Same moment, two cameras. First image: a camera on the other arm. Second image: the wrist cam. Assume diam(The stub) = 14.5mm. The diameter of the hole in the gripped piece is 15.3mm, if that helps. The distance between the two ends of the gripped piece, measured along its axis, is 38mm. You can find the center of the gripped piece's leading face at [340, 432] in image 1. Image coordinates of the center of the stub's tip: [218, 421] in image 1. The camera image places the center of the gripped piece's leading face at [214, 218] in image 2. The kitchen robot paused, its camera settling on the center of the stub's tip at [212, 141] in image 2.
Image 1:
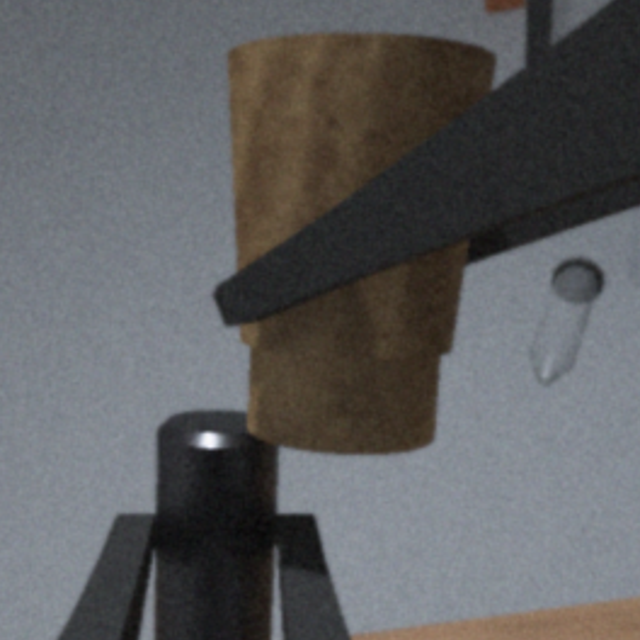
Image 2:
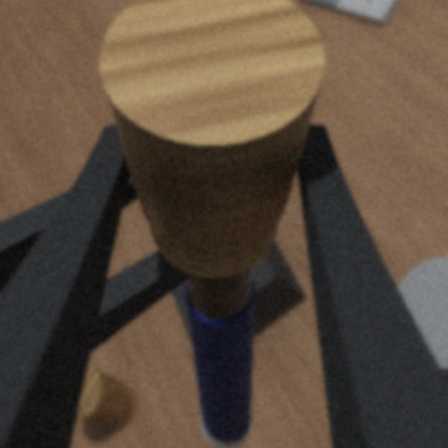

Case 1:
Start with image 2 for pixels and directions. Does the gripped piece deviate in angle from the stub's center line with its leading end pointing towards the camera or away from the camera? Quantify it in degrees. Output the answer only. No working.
Towards, 1 deg

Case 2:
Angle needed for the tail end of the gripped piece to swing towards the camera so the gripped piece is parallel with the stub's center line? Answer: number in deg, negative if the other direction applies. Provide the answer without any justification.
1

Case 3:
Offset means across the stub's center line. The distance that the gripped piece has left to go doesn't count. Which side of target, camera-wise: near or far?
Near.

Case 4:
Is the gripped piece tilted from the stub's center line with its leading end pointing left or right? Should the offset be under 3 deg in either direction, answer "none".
none
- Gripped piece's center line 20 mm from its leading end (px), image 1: [350, 245]
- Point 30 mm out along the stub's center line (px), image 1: [225, 156]
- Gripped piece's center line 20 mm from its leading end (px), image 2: [213, 143]
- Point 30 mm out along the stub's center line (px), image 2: [206, 19]
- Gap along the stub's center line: 1.0 mm
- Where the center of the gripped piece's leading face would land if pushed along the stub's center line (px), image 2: [214, 221]
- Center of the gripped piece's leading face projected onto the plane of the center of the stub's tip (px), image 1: [339, 441]
